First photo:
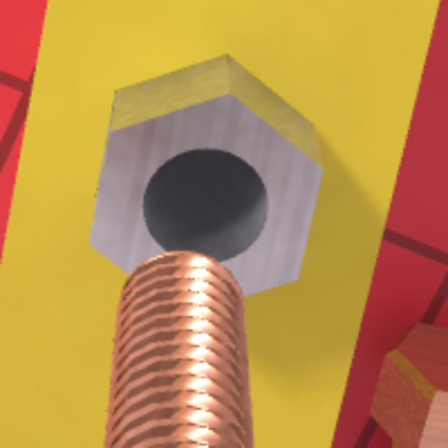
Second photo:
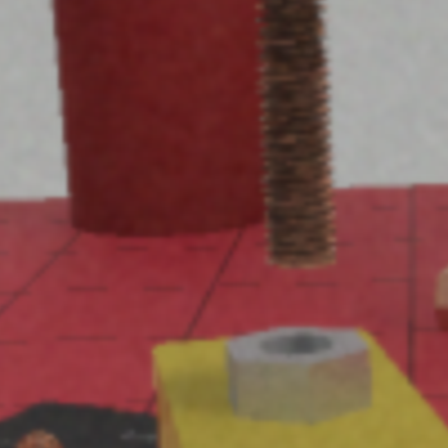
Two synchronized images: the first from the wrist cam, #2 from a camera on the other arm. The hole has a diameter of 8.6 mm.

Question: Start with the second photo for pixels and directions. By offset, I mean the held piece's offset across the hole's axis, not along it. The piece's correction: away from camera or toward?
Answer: Toward the camera.
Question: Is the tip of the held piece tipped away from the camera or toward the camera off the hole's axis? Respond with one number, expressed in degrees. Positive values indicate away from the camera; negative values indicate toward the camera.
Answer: 0
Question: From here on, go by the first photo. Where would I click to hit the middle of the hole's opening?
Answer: (205, 206)
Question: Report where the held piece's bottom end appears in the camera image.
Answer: (180, 304)
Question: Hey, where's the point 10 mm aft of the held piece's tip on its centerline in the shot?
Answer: (179, 412)
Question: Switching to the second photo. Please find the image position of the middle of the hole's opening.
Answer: (296, 344)
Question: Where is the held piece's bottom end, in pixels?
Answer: (301, 261)
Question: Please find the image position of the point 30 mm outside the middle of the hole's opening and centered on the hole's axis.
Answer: (284, 65)
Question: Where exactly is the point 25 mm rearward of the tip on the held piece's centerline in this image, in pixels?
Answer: (292, 26)
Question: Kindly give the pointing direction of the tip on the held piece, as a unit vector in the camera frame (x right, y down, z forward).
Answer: [0.06, 0.95, 0.31]
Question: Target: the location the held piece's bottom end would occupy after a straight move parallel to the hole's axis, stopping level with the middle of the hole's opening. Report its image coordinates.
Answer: (304, 338)
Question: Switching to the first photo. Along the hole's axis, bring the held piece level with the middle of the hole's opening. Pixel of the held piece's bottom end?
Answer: (181, 230)
